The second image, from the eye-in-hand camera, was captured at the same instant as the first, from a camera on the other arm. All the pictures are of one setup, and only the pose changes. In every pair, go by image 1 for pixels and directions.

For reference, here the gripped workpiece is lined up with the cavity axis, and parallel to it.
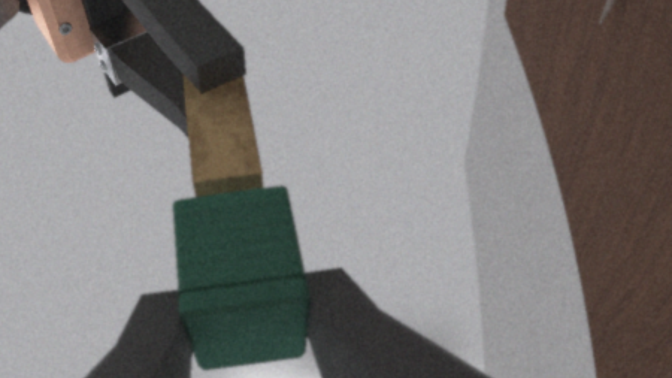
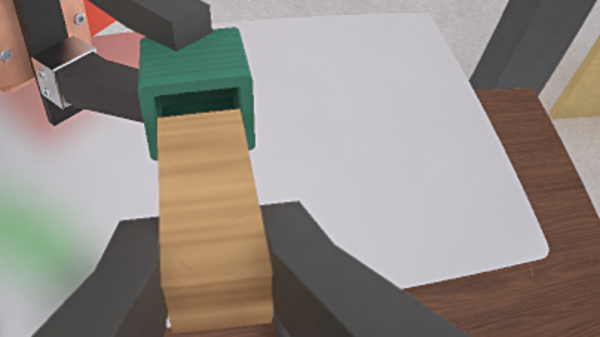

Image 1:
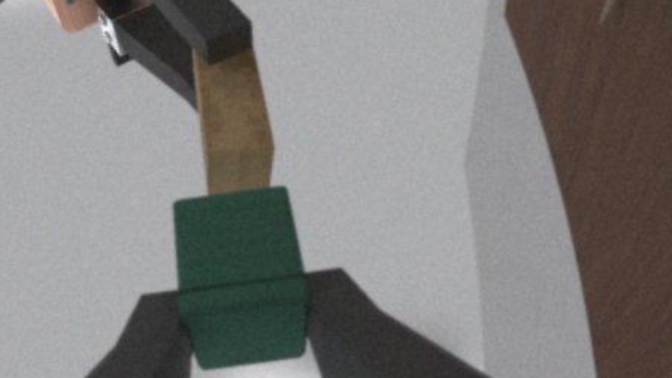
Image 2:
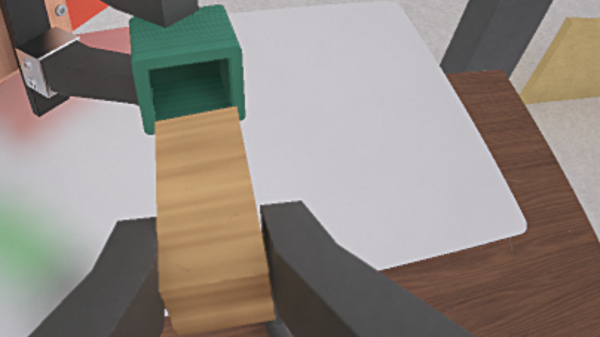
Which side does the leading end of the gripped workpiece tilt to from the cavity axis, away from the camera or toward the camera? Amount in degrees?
Away, 4°

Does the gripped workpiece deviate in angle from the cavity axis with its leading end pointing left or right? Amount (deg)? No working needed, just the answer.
0°

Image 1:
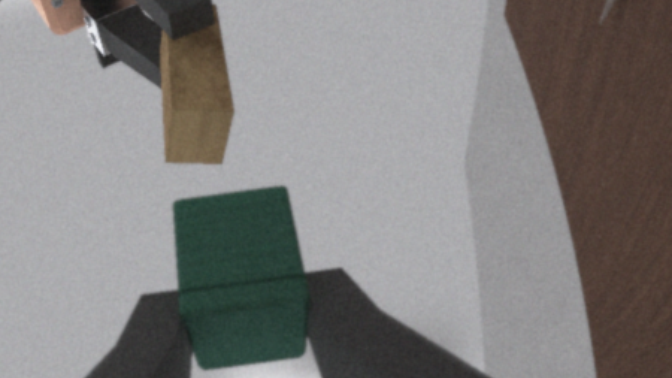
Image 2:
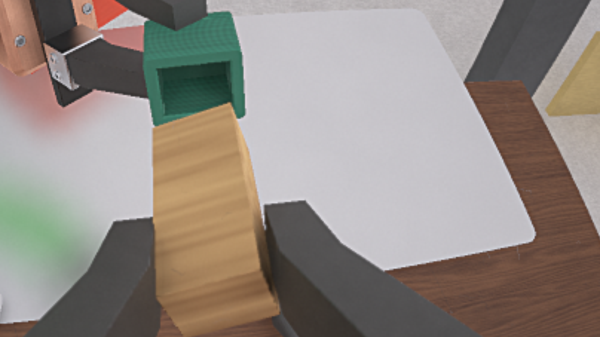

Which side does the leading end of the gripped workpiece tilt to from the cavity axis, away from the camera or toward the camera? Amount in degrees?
0°

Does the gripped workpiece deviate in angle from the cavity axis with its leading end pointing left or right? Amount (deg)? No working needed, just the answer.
0°

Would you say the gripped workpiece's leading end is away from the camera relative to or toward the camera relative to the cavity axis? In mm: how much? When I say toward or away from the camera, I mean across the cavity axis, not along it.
0 mm

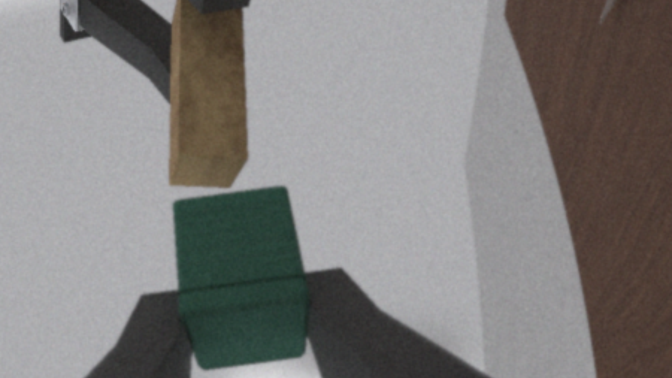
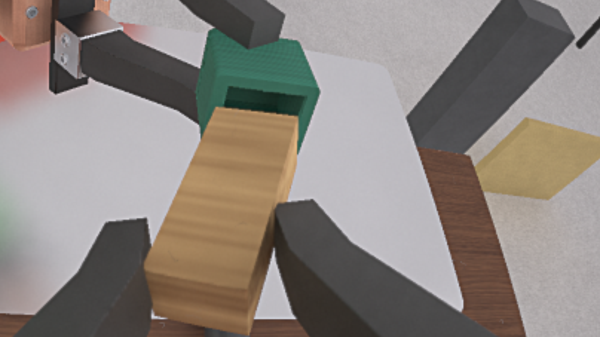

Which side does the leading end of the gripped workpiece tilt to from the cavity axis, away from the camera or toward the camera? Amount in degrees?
Away, 20°

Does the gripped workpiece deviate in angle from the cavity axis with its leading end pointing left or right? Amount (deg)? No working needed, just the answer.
Left, 6°

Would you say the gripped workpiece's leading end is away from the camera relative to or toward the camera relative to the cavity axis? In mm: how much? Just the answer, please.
Toward, 4 mm

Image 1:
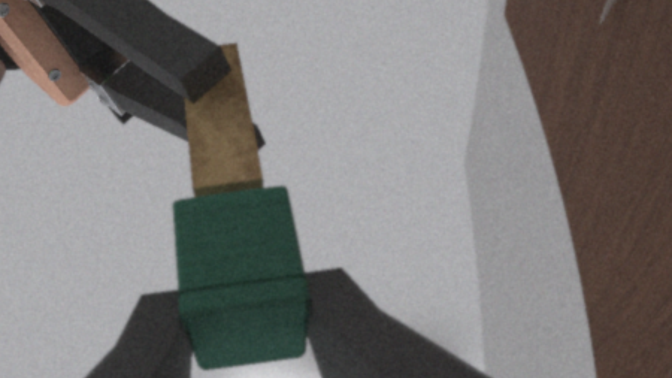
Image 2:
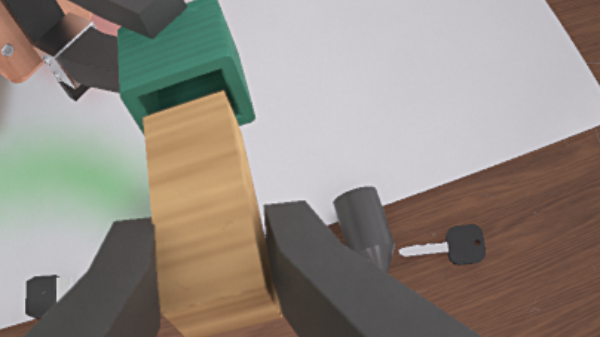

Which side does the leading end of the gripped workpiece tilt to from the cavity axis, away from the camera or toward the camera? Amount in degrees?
0°

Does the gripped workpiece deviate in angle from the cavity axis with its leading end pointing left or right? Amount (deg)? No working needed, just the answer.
0°

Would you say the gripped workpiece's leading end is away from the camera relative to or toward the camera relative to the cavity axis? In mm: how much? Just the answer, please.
0 mm
